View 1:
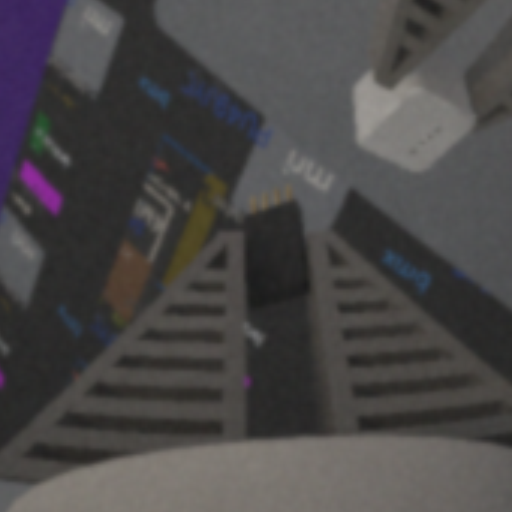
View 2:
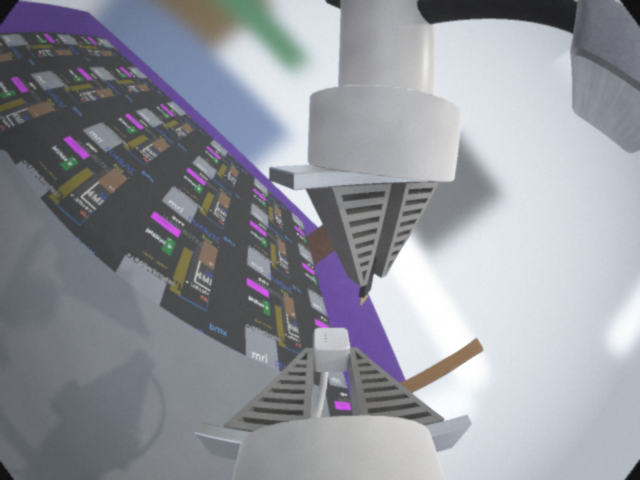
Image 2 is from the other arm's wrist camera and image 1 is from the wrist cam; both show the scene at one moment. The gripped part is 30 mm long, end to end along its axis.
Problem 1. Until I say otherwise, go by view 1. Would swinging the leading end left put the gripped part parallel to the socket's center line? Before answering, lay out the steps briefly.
Leading end at (271, 192)
20 mm back along its center line: (275, 259)
If it were straight, that would be at (267, 271)
The difference has a component of 9.9 px right
At about 5.4 px/mm, that's 9.9 / 5.4 = 1.8 mm
Its tail end leans asin(1.8 / 20) = 5° that way, so its leading end points left
=> No
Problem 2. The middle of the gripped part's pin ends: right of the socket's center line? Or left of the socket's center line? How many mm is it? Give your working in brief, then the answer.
Leading end at (271, 192), socket at (426, 141)
Gap along the axis ≈ 9.9 mm
Pushed straight in, it lands at (272, 158)
Its miss has a component of 155.0 px left
Scale that way ≈ 4.69 px/mm
Offset = 155.0 / 4.69 = 33.0 mm
=> Left, 33.0 mm
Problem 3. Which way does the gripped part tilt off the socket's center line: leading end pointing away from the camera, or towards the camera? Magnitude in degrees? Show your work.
If it were straight, the gripped part would be seen about 49° from end-on
It's seen about 39° from end-on
Its tail end leans 49 - 39 = 10° towards the camera, so its leading end points away from the camera
=> Away, 10°
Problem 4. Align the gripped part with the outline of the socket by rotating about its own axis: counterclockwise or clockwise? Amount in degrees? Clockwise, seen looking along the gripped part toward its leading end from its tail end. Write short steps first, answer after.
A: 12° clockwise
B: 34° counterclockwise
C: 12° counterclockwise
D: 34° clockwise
Across its leading end, its midline runs from (252, 198) to (290, 186)
Matched to the socket, that would run from (259, 205) to (283, 179)
So it's rolled about 34° clockwise
=> B
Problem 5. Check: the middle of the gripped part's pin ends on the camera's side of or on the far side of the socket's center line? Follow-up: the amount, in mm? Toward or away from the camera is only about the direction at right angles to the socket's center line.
Far side, 1.5 mm
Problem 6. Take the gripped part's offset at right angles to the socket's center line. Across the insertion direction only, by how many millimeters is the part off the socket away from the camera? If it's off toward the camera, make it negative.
+1.5 mm
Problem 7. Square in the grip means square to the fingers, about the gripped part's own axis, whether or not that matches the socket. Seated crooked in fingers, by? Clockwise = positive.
-23°
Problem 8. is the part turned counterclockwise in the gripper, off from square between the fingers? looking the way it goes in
yes
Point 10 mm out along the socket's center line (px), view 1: (432, 175)
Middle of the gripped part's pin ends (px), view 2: (363, 301)
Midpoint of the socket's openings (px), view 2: (325, 337)
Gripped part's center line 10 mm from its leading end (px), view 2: (365, 288)
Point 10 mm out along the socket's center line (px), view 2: (325, 322)
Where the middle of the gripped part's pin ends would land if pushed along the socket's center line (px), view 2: (362, 315)
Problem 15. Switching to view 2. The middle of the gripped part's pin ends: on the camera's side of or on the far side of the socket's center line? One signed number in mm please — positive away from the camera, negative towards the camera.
25.7
